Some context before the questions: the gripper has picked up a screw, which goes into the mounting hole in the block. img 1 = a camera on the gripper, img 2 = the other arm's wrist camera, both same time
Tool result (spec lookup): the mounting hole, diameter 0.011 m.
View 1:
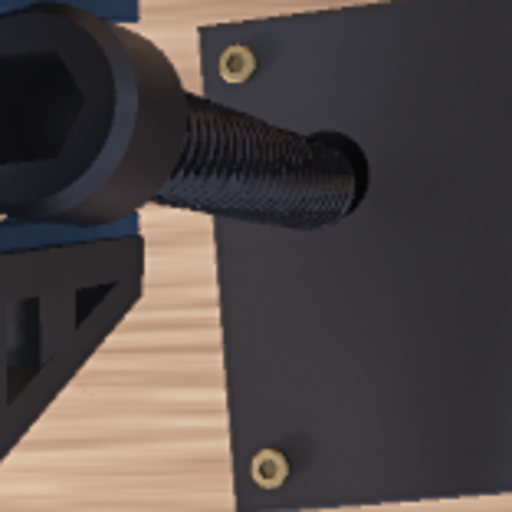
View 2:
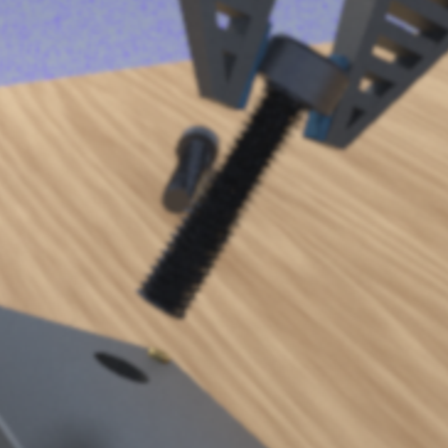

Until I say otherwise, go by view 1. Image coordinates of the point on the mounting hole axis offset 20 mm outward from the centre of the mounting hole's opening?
(250, 169)
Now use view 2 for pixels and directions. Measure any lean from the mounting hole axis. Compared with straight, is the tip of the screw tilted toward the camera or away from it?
The tip is tilted 2.8° toward the camera.
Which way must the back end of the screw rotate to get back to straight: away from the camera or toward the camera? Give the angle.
Toward the camera, 2.8°
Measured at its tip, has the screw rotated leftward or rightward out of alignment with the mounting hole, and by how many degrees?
Leftward, 4.4°
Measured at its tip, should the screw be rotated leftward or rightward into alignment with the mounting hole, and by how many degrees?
Rightward, 4.4°
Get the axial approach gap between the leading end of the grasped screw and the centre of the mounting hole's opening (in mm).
14.1 mm
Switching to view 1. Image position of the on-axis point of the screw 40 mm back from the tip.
(105, 129)
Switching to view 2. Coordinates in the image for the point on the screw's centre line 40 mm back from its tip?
(282, 103)
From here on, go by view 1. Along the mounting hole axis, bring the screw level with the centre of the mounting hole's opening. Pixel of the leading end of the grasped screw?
(361, 190)
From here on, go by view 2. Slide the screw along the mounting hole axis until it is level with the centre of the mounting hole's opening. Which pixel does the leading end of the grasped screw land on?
(123, 377)
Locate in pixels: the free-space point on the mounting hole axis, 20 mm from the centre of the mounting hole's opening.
(171, 268)
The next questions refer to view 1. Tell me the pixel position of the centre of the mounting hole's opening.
(326, 175)
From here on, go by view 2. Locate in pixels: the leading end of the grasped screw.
(159, 305)
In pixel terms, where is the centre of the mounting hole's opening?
(121, 367)
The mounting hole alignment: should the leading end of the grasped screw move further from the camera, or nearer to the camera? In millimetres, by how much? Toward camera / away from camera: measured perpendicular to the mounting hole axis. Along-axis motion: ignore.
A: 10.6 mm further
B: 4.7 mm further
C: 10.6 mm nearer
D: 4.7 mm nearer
B
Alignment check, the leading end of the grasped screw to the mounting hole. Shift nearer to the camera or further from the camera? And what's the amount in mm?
Further, 4.7 mm
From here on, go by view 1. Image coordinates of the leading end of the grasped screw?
(313, 187)
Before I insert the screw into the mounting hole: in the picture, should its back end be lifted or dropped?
Dropped
